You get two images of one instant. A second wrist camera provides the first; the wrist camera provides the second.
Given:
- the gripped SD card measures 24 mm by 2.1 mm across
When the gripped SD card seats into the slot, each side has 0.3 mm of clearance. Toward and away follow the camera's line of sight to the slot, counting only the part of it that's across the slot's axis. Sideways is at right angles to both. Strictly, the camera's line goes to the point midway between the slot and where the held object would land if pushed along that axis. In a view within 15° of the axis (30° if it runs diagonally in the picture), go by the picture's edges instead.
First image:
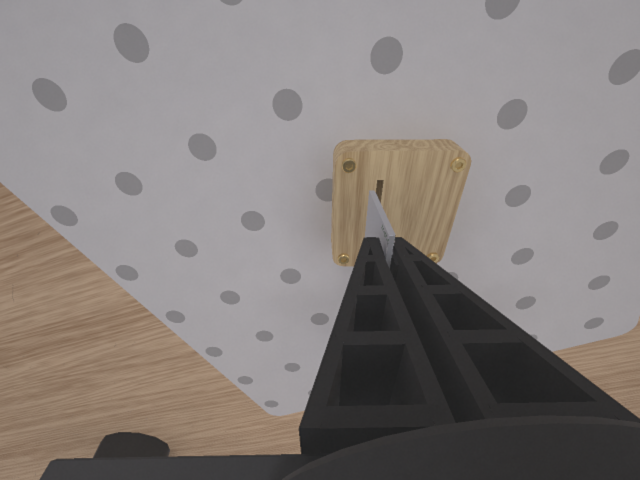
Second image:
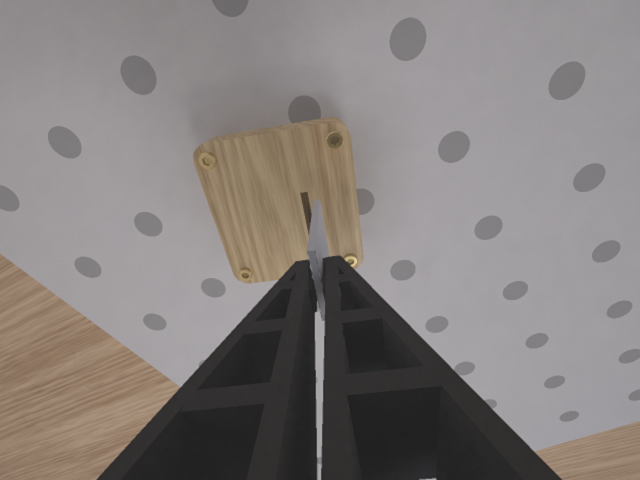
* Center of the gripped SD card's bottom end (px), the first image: (369, 216)
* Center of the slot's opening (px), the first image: (377, 206)
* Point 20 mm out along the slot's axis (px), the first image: (386, 231)
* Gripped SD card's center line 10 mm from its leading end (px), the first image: (373, 229)
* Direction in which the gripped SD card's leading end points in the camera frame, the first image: [-0.06, -0.56, 0.82]
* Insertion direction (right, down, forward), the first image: [-0.02, -0.58, 0.81]
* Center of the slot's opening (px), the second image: (309, 222)
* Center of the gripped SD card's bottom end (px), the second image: (322, 230)
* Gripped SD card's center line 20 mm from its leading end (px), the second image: (320, 262)
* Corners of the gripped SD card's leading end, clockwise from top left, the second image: (313, 200), (319, 199), (329, 258), (324, 258)
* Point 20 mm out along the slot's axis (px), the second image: (307, 249)
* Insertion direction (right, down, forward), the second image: [0.00, -0.48, 0.88]
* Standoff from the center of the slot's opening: 8.6 mm
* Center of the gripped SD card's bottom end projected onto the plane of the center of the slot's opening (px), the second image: (322, 220)
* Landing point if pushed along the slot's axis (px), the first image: (366, 206)

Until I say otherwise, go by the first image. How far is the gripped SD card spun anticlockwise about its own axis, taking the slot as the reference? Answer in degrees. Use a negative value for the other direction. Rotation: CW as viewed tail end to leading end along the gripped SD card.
0

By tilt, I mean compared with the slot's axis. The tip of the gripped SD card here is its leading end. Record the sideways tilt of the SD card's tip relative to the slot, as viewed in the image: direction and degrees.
Left, 3°

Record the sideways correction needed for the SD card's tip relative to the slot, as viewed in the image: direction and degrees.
Right, 3°

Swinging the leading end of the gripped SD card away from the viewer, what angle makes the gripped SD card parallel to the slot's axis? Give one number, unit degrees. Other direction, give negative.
0

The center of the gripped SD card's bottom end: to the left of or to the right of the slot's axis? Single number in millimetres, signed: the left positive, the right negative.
4.6

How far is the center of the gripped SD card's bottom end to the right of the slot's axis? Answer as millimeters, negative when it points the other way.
-4.6

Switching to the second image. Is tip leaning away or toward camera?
toward

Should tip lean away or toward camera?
away
